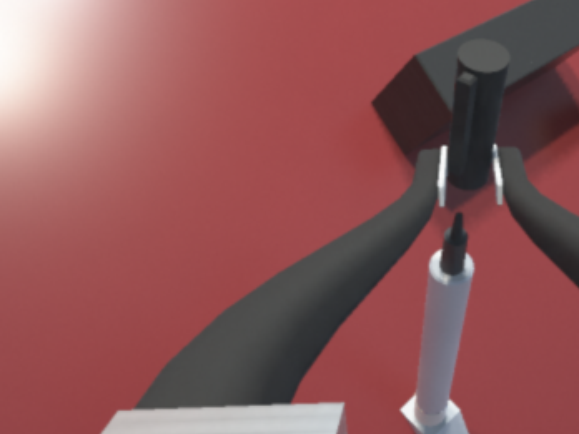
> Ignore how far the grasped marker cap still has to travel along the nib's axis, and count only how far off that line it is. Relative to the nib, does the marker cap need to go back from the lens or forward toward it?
Forward toward the lens, 2 mm.

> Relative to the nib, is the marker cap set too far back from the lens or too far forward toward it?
Too far back from the lens, 2 mm.

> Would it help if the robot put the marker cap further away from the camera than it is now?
No
